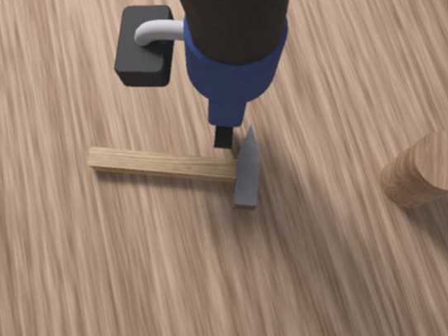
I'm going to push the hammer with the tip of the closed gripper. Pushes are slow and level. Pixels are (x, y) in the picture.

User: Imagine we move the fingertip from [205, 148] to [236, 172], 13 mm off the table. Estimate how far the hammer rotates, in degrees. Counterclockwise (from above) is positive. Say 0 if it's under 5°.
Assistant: 15
